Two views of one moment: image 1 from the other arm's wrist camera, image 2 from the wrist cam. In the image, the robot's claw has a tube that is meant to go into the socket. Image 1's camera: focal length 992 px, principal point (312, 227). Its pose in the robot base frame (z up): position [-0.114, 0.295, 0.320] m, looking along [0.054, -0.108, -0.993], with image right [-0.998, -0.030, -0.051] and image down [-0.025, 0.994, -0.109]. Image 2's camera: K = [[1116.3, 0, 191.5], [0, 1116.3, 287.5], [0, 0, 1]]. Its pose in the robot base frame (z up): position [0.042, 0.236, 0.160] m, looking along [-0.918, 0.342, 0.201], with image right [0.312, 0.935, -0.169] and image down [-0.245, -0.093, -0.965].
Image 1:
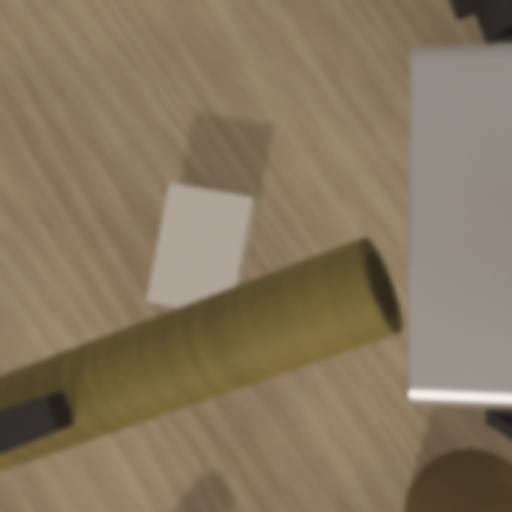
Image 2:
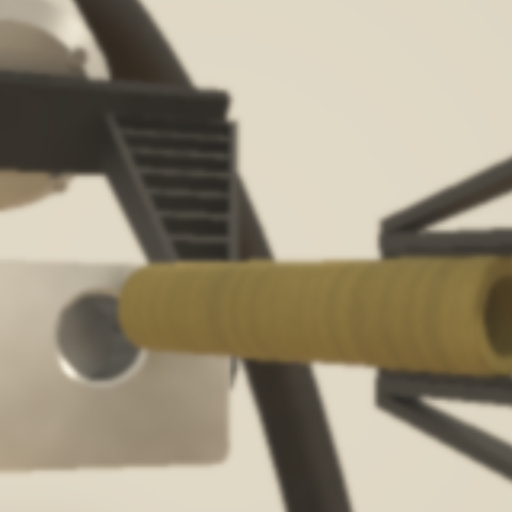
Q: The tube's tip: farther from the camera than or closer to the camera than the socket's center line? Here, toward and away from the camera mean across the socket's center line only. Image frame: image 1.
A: Closer

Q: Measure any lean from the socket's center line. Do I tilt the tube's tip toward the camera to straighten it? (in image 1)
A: No.

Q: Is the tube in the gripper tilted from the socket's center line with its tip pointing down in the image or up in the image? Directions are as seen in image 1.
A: Up

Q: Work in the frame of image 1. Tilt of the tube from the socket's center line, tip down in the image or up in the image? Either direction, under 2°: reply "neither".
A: Up

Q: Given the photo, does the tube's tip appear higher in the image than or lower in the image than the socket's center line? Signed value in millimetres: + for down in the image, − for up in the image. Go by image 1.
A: 7

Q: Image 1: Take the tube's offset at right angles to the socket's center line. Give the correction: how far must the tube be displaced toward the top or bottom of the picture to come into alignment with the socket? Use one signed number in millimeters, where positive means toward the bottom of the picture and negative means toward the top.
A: -7 mm
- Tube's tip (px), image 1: (381, 285)
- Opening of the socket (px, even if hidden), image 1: (420, 232)
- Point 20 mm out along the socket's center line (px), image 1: (274, 232)
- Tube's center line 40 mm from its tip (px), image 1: (120, 379)
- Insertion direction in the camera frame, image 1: [0.97, 0.00, -0.23]
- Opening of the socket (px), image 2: (102, 337)
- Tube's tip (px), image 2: (153, 307)
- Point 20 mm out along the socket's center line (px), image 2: (140, 333)
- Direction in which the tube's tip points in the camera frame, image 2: [-0.65, 0.00, 0.76]
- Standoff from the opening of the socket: 4 mm
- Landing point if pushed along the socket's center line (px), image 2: (144, 308)
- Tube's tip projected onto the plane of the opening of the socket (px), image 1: (415, 285)

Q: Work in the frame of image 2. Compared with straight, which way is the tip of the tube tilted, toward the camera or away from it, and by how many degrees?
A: Toward the camera, 20.1°
